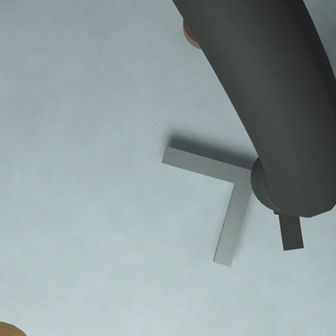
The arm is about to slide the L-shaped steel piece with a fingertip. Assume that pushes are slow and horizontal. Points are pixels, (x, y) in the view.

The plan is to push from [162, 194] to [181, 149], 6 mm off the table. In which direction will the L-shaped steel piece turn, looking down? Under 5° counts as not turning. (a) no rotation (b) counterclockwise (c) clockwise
c
